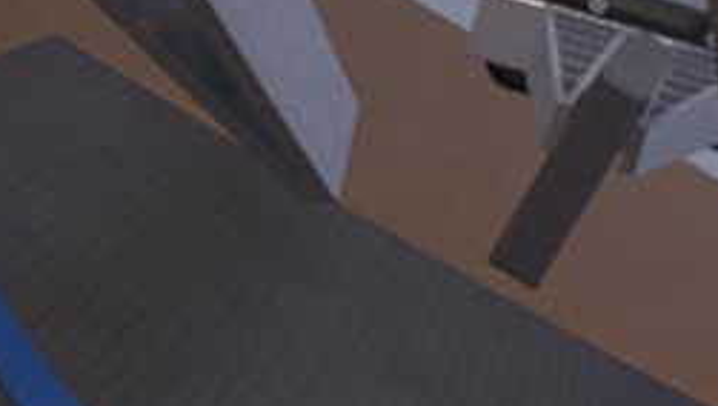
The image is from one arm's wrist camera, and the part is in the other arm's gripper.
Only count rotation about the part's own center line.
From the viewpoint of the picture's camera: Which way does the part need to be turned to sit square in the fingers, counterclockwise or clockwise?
Counterclockwise
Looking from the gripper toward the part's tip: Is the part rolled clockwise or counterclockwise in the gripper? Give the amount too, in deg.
Counterclockwise, 15°
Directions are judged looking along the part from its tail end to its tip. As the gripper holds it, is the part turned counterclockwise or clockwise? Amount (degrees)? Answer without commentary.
Counterclockwise, 15°
